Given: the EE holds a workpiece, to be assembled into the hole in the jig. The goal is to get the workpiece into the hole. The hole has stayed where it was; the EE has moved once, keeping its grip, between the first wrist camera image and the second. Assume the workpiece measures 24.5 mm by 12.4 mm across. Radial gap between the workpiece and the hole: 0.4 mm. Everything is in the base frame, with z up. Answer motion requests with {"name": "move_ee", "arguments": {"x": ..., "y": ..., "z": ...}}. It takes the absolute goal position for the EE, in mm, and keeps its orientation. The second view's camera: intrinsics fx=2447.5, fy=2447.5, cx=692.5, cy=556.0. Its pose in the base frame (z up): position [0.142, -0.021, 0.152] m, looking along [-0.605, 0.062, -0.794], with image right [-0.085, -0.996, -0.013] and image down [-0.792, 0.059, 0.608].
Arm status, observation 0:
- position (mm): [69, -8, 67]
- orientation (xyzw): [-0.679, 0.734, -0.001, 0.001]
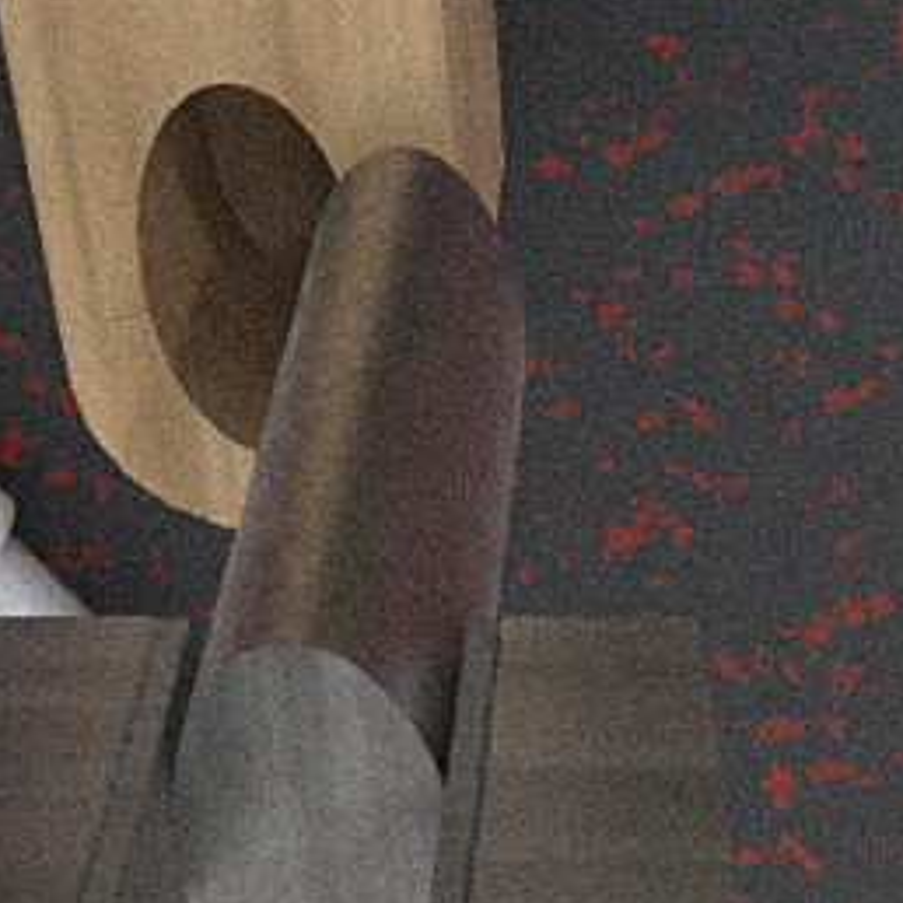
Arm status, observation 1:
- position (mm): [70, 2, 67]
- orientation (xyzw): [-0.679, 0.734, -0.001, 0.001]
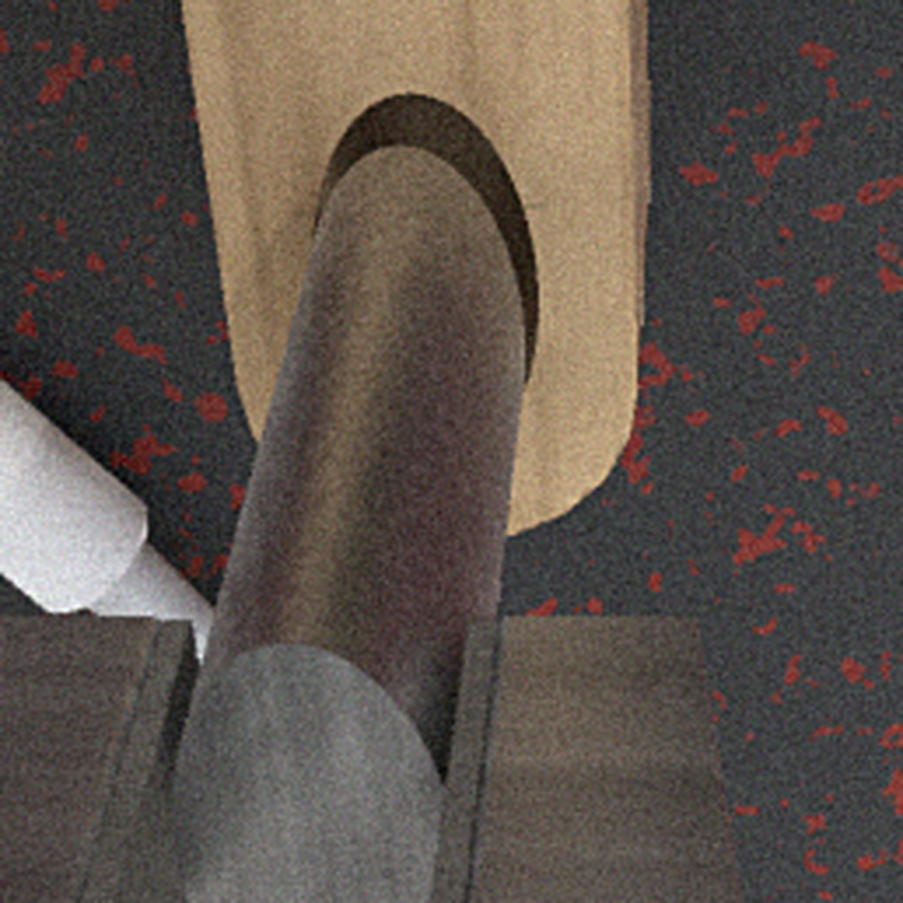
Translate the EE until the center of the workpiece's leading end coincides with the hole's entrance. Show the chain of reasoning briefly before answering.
Now at [70, 2, 67]
Move by [0, 0, -5]
x: 70 + 0 = 70
y: 2 + 0 = 2
z: 67 - 5 = 62
Answer: {"name": "move_ee", "arguments": {"x": 70, "y": 2, "z": 62}}
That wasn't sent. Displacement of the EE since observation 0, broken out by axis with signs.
[1, 10, 0]
